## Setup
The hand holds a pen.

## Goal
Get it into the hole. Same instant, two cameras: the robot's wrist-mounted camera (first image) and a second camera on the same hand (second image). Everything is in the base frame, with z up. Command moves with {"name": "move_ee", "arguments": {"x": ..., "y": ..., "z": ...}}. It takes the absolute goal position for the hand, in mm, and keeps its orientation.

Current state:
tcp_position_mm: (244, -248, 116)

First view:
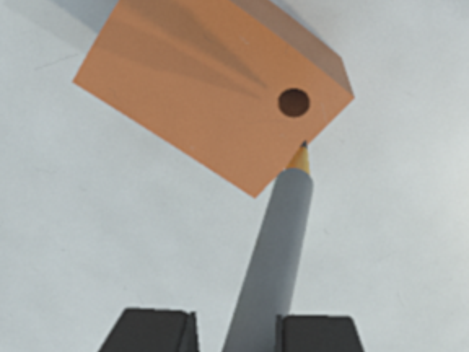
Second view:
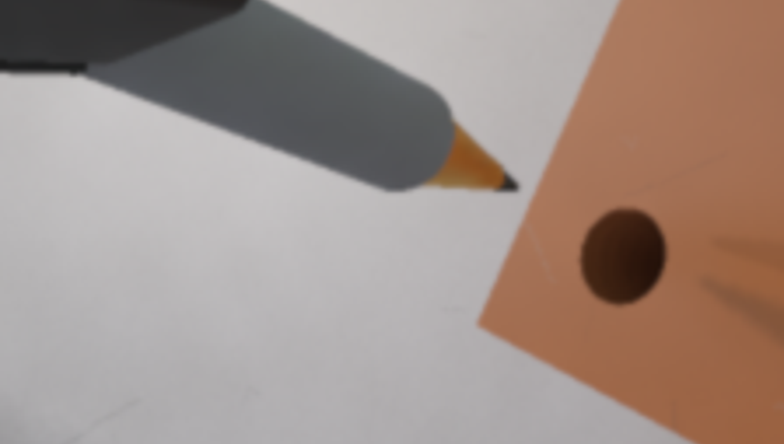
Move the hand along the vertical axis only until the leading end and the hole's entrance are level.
{"name": "move_ee", "arguments": {"x": 244, "y": -248, "z": 104}}
